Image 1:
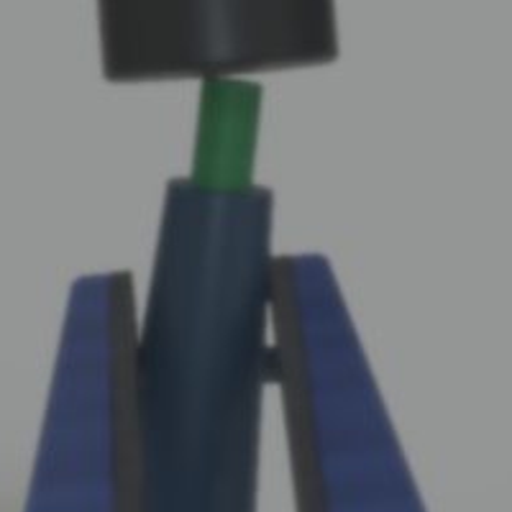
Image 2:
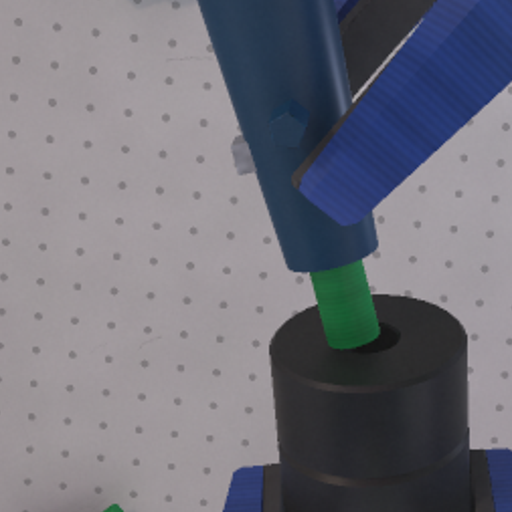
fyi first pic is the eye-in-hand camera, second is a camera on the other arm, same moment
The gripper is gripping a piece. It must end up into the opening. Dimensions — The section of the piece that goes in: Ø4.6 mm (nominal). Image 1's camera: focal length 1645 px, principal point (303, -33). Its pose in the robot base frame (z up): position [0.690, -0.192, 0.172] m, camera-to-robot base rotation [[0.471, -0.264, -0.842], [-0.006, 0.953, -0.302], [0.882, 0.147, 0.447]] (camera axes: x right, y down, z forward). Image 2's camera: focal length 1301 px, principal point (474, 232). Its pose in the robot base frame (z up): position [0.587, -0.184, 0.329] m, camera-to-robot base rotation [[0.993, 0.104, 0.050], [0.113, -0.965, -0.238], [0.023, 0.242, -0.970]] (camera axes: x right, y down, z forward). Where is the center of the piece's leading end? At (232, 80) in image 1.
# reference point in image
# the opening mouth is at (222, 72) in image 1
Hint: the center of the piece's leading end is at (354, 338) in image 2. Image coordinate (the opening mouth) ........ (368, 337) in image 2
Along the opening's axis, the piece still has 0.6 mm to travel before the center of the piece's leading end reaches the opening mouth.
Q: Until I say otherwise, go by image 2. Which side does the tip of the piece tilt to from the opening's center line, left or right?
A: Right

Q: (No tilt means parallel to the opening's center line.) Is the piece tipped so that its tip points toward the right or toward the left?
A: Its tip points toward the right.

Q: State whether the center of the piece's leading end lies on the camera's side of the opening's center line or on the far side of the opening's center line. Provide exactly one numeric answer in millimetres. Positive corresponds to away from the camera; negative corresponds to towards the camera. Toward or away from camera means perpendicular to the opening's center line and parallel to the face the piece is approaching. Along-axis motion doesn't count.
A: -1

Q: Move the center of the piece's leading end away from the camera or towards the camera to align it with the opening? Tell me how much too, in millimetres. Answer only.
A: Away, 1 mm

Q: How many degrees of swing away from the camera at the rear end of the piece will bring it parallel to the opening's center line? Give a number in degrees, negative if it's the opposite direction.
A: -8

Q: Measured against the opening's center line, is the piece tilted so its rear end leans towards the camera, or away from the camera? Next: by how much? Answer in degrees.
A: Away, 8°
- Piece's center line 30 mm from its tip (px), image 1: (186, 486)
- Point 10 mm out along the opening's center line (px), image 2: (362, 233)
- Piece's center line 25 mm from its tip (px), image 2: (281, 56)
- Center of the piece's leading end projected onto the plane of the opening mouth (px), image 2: (354, 345)
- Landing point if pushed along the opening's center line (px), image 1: (231, 72)

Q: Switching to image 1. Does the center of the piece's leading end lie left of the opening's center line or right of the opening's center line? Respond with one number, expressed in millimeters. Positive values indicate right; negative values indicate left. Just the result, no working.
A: 1

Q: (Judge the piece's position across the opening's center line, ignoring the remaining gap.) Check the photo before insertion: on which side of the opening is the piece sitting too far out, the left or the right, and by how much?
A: The right, 1 mm

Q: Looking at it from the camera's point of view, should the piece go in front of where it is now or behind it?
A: front

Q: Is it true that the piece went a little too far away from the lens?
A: Yes
